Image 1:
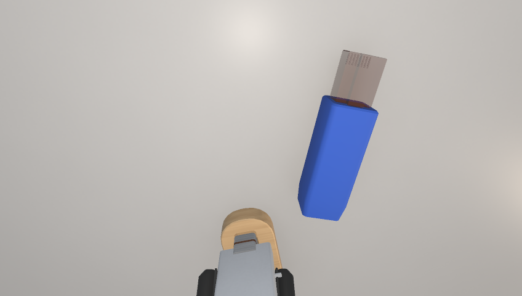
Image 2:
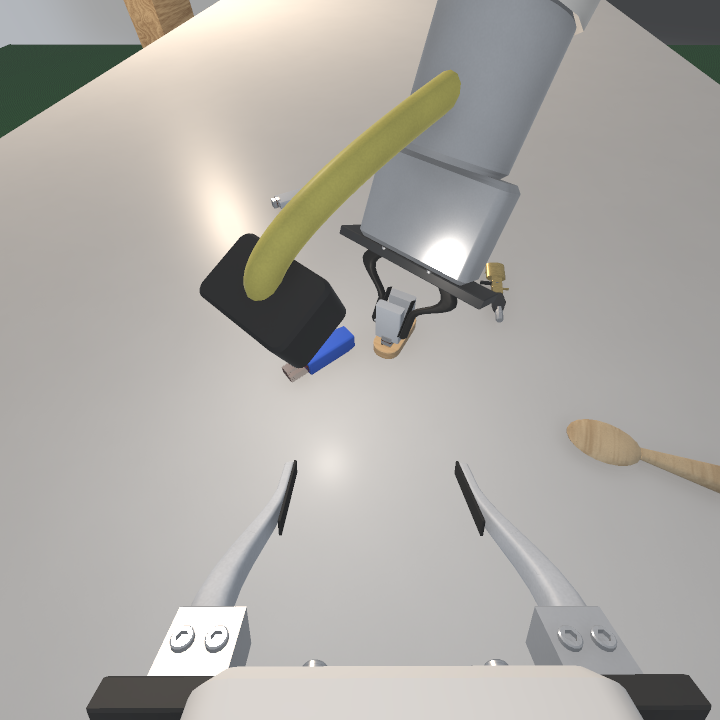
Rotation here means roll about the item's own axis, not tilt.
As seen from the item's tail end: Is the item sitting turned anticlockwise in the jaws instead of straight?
Yes
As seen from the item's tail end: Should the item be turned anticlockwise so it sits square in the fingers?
No
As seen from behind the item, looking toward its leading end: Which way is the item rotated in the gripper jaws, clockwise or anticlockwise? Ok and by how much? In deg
Anticlockwise, 13°
